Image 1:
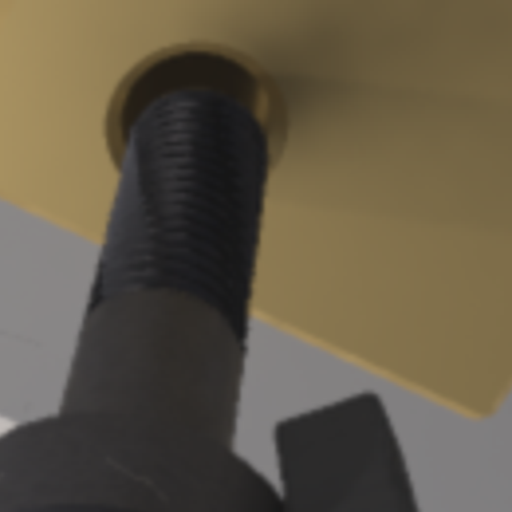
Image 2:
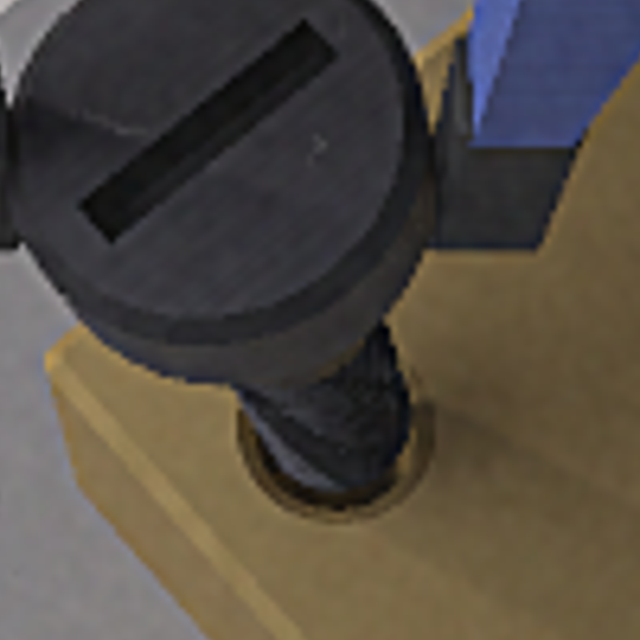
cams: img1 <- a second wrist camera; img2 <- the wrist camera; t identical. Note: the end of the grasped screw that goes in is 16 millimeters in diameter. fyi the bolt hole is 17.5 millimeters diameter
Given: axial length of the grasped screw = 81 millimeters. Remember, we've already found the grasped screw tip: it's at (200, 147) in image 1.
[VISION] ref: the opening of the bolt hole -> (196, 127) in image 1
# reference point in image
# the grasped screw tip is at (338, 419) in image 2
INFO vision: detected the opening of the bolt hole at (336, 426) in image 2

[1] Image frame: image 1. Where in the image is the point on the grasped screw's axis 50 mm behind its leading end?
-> (147, 420)
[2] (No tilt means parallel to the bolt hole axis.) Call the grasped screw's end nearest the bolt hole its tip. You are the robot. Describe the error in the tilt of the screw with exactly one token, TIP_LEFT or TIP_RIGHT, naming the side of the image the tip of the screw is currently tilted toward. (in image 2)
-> TIP_RIGHT
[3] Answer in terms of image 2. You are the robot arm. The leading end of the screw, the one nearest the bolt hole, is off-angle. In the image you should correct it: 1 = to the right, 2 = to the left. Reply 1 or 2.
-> 2
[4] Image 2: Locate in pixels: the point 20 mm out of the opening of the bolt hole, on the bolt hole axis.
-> (346, 372)
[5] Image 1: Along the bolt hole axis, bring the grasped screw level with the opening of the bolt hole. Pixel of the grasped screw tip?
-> (198, 130)
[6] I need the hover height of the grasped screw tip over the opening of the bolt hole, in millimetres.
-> 4.5 mm
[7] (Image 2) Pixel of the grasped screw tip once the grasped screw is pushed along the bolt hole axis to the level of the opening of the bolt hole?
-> (336, 430)
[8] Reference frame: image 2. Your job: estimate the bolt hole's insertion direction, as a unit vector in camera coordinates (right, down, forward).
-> [0.00, 0.30, 0.96]
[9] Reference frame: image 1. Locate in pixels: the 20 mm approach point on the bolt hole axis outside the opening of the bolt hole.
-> (206, 205)
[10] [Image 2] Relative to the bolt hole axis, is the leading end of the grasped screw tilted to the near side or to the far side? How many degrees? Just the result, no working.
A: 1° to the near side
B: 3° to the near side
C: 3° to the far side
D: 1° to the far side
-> C
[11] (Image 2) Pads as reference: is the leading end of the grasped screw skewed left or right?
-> Right
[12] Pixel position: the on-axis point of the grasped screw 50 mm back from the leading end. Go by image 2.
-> (271, 270)
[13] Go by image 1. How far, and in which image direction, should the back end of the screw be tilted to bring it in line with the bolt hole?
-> 9° to the right
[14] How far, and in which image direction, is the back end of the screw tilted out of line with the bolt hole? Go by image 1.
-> 9° to the left
